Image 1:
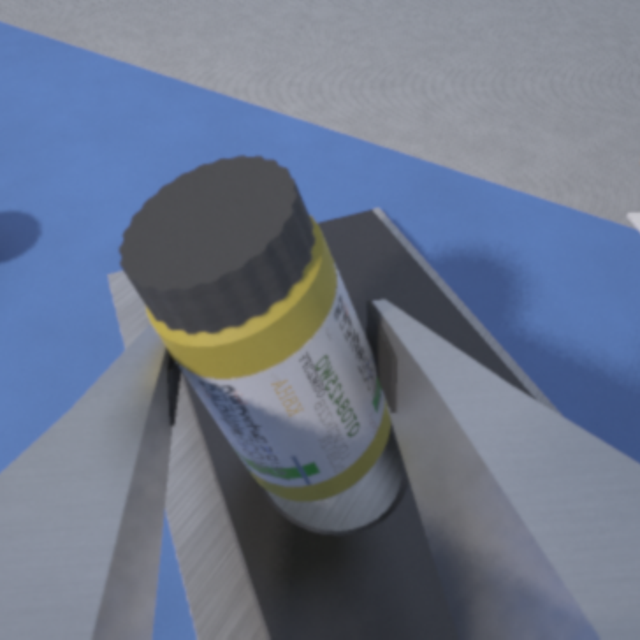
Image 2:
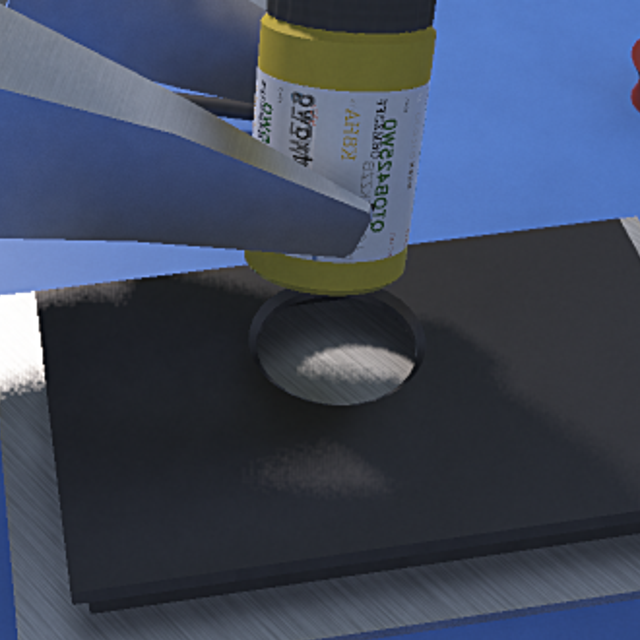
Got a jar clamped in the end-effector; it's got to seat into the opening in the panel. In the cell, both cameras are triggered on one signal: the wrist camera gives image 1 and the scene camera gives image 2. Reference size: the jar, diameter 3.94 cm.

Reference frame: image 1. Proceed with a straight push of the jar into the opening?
No. Tilt the jar's tail end 21.2° right and 5.4° to the far side, pivoting on its leading end. Shift the jar 4.1 mm right and 6.4 mm to the far side. Then guide it straight in.
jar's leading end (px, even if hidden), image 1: (316, 422)
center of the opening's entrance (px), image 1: (329, 446)
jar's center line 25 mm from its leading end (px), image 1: (283, 361)
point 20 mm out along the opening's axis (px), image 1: (335, 400)
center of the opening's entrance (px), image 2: (336, 339)
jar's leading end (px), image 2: (323, 267)
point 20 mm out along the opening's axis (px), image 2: (341, 281)
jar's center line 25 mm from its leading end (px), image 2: (333, 168)
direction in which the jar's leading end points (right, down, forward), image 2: [-0.05, 0.87, 0.49]
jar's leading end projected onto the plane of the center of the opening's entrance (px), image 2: (319, 321)
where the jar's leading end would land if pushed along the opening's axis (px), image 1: (311, 465)
